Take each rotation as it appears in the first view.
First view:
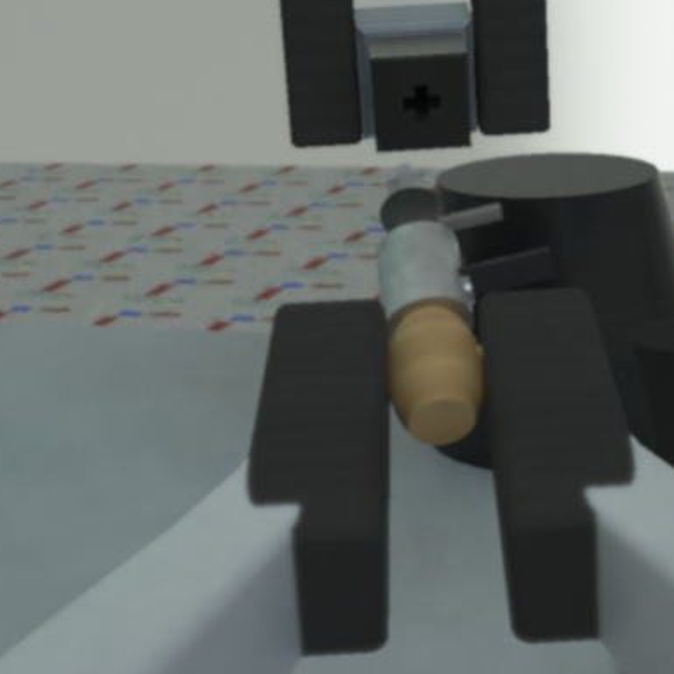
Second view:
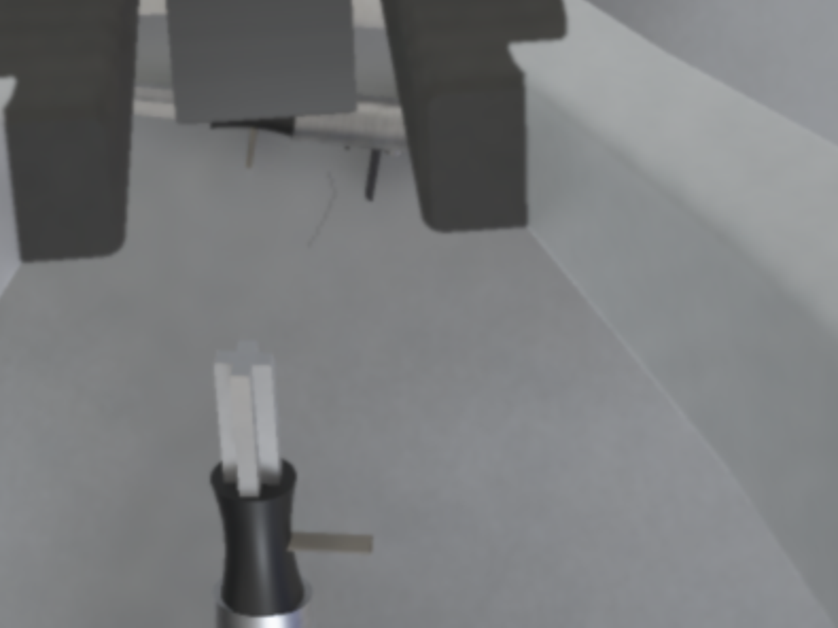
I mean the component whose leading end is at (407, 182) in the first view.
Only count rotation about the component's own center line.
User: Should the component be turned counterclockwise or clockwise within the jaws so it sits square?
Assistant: Clockwise
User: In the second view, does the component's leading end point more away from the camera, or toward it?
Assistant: Toward
